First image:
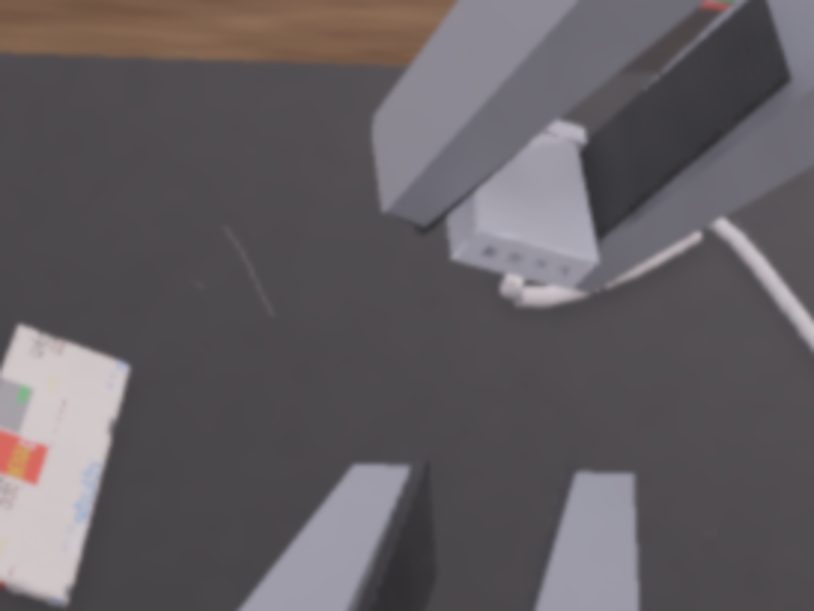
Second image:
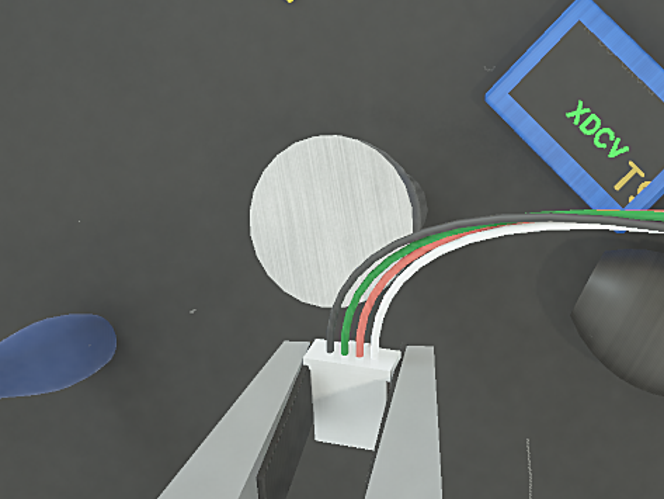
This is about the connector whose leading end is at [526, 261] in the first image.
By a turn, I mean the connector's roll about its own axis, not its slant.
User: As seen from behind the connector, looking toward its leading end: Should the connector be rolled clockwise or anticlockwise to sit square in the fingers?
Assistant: Anticlockwise
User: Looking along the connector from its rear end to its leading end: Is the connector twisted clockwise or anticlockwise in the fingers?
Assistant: Clockwise
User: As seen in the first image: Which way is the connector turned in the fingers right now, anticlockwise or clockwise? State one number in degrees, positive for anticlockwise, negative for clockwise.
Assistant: 9.4
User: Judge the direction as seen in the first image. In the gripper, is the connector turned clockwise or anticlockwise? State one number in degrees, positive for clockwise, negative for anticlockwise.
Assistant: -9.4
